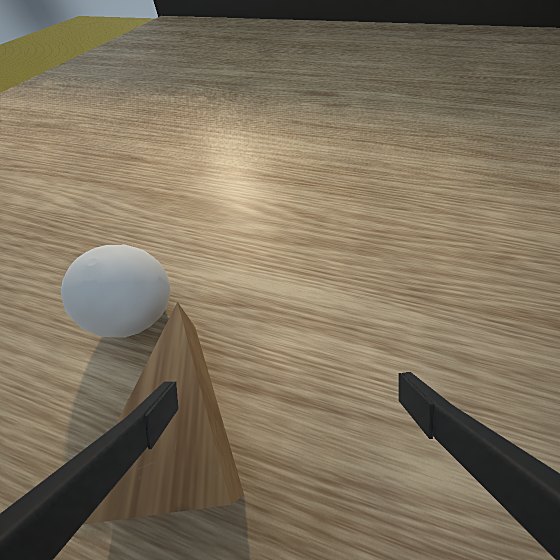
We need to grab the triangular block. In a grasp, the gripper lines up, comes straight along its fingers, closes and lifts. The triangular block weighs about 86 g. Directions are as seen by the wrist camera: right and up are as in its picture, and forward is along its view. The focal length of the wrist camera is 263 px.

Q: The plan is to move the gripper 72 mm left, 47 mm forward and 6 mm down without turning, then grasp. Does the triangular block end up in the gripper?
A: Yes.
